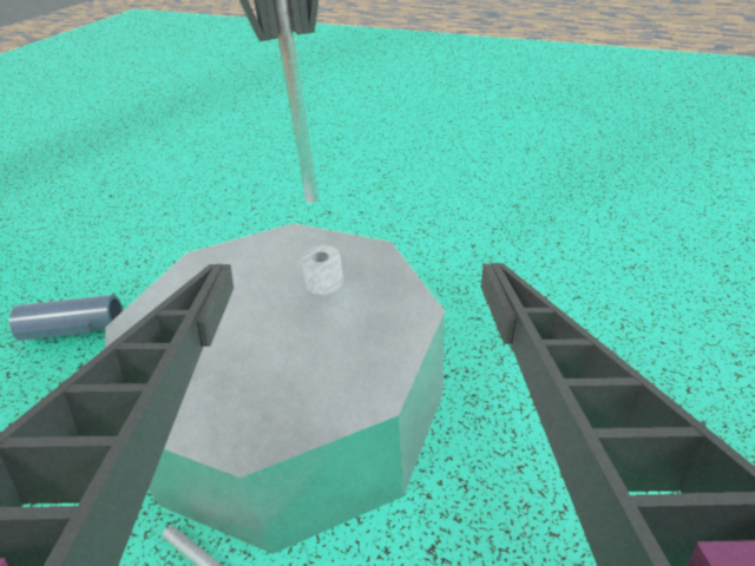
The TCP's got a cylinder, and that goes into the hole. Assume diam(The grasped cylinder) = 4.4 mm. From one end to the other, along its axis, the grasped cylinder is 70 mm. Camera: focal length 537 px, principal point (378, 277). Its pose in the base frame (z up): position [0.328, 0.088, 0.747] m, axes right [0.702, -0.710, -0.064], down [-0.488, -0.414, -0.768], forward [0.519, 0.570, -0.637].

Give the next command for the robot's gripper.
It's lined up and straight, so slide it straight in.
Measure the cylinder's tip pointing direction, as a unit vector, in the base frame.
[0.00, 0.00, -1.00]
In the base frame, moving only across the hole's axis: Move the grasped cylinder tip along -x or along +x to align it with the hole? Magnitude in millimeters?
0.4 mm -x
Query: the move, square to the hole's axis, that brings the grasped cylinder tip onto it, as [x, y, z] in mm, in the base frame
[-0.4, 0.2, 0.0]
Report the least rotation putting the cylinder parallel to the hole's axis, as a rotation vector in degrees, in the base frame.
[0, 0, 0]
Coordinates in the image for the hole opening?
(320, 256)
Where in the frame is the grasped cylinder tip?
(312, 199)
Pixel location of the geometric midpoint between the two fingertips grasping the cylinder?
(285, 34)
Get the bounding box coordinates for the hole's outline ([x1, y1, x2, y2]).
[311, 251, 329, 262]
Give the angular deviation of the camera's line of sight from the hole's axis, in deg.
53.4
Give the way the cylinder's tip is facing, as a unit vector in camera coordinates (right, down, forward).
[0.06, 0.77, 0.64]
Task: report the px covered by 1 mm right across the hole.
3.0
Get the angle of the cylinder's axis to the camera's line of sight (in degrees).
59.5
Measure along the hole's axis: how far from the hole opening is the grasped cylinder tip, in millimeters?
22.3 mm
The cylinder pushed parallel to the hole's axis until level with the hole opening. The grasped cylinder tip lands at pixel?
(321, 256)
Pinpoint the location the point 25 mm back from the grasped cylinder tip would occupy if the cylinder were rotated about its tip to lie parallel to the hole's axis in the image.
(299, 122)
